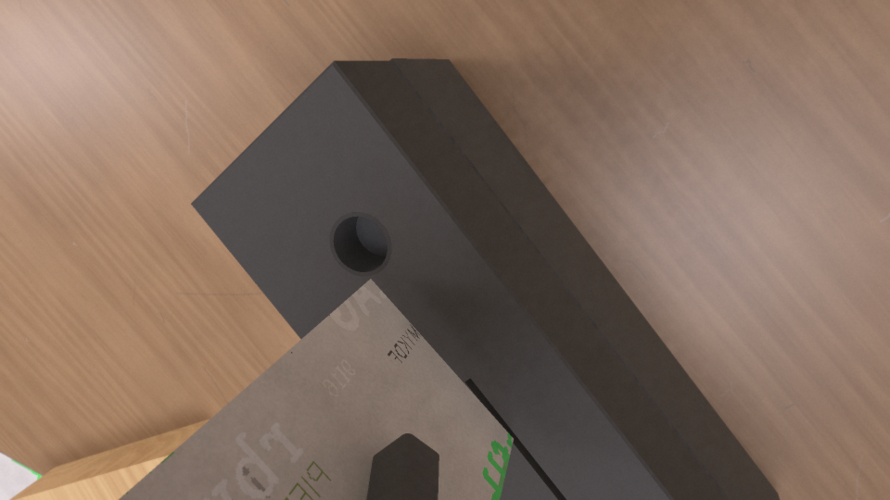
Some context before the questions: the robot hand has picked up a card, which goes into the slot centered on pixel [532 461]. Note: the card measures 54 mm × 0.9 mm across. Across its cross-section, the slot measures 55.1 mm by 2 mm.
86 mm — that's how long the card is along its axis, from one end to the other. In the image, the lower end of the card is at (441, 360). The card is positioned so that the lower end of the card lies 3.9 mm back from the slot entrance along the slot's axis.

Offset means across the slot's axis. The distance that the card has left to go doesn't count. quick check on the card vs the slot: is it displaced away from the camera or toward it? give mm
toward the camera, 20 mm
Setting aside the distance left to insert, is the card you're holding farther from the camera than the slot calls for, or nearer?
Nearer
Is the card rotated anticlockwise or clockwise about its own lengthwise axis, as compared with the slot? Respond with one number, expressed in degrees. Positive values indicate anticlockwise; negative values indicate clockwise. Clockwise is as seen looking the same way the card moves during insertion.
3.5
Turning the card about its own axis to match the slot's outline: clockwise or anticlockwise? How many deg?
clockwise, 3.5°
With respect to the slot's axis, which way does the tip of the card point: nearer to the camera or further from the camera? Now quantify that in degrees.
further, 2.4°
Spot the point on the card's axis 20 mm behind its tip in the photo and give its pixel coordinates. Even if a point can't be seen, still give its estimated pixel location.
(419, 399)
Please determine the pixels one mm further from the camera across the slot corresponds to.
3.2
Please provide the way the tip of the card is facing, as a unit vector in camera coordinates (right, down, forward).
[0.22, -0.26, 0.94]
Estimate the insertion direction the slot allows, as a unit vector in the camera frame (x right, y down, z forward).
[0.27, -0.29, 0.92]
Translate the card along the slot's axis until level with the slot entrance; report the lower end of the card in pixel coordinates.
(446, 353)
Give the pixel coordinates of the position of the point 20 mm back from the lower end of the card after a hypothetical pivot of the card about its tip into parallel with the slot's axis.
(416, 401)
